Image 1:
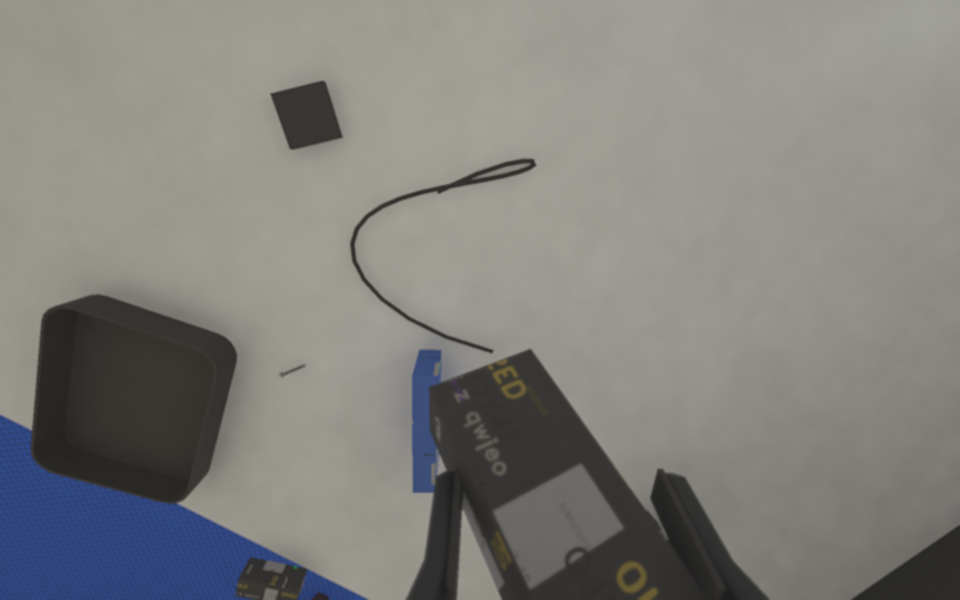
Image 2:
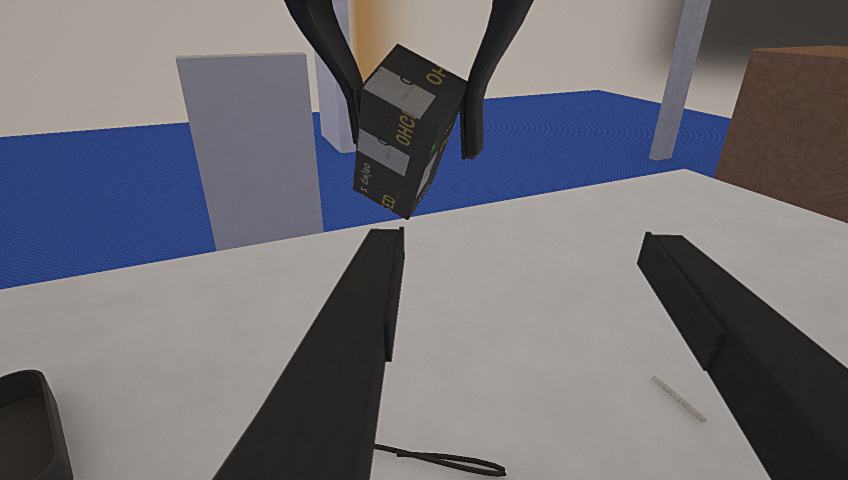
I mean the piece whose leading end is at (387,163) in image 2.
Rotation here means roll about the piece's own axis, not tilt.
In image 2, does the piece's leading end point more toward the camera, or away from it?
Toward

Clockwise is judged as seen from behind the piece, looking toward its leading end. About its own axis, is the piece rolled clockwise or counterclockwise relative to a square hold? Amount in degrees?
Counterclockwise, 27°
